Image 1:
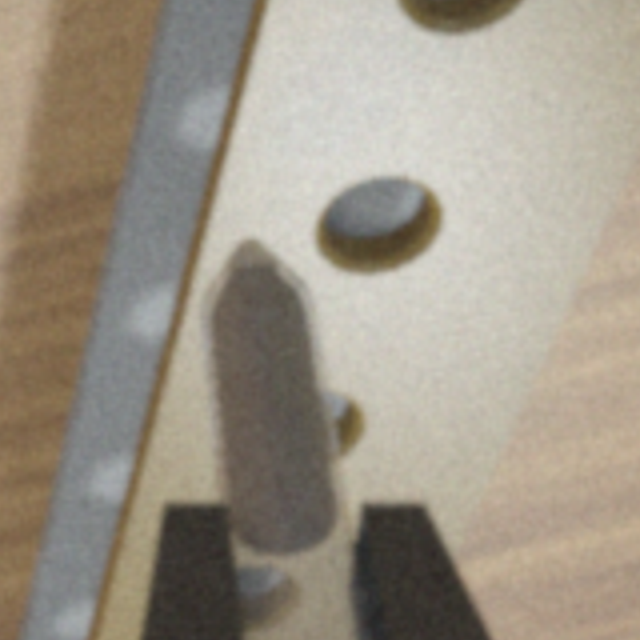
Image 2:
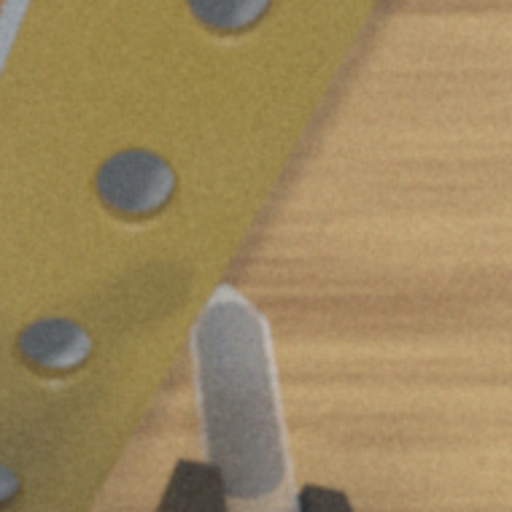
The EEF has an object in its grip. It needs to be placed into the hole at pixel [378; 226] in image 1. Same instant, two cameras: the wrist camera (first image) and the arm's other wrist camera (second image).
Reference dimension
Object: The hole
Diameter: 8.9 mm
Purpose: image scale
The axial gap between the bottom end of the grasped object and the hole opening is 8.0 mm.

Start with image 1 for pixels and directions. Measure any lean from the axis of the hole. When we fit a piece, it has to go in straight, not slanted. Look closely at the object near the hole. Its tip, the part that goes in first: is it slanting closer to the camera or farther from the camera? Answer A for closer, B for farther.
B
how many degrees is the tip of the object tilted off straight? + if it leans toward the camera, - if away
-6°
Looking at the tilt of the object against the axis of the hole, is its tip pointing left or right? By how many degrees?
2 degrees right
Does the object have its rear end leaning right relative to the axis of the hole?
No
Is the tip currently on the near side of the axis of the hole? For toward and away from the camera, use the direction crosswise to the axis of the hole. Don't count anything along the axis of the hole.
Yes
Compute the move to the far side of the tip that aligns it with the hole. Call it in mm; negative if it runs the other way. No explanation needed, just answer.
8
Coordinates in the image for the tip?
[249, 249]
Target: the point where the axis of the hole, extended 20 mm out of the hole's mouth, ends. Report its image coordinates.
[427, 403]
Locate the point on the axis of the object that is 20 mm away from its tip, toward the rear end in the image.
[271, 421]
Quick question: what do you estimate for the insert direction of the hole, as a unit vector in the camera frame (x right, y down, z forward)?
[-0.07, -0.76, 0.65]
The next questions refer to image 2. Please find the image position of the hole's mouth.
[134, 190]
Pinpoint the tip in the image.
[224, 292]
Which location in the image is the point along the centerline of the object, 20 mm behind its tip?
[239, 408]
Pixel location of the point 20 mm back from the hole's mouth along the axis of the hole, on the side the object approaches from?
[133, 277]
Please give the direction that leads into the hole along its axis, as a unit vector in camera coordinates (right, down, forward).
[0.04, -0.62, 0.78]
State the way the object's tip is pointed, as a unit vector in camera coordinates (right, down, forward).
[0.00, -0.70, 0.72]
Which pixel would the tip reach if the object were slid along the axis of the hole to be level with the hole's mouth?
[221, 258]
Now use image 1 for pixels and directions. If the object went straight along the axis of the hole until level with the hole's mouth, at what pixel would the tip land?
[234, 181]
